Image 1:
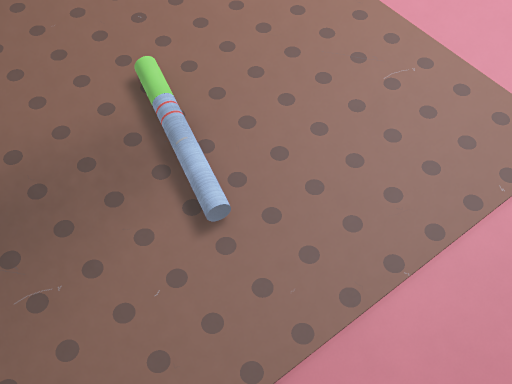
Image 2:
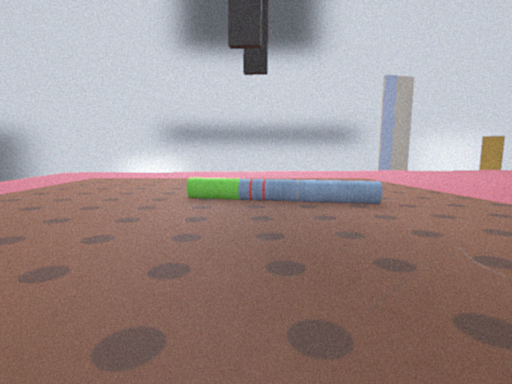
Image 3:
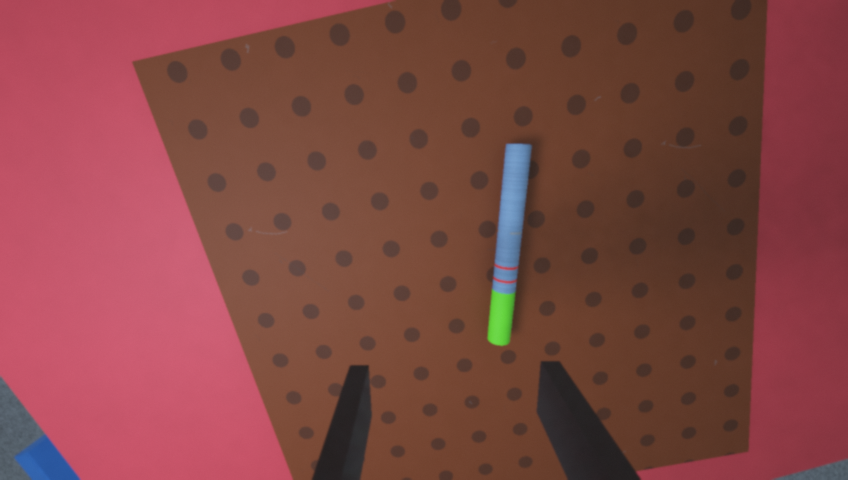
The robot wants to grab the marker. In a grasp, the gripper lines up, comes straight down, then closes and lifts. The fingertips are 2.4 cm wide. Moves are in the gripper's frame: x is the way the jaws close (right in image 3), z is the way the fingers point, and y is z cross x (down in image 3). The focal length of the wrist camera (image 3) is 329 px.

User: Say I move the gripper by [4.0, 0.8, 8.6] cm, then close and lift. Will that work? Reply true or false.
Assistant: false
